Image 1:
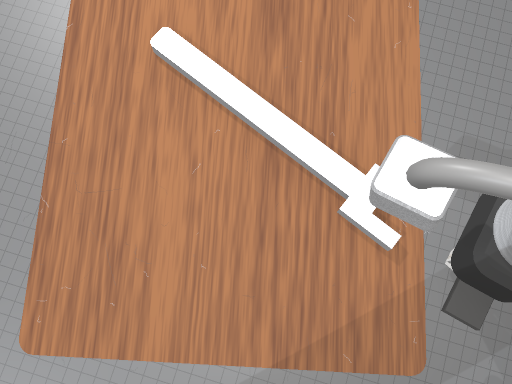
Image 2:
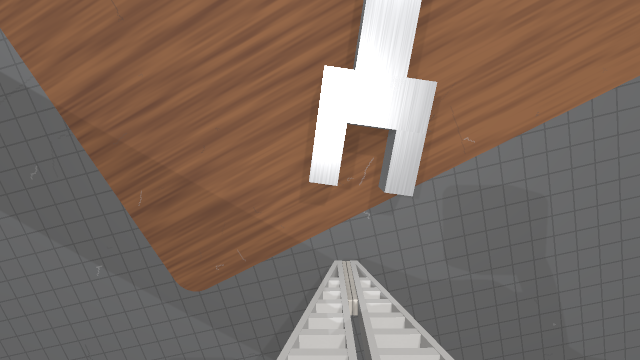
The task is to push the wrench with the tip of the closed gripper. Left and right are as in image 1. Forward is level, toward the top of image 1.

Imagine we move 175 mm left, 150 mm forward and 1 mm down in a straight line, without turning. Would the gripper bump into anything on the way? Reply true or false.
true
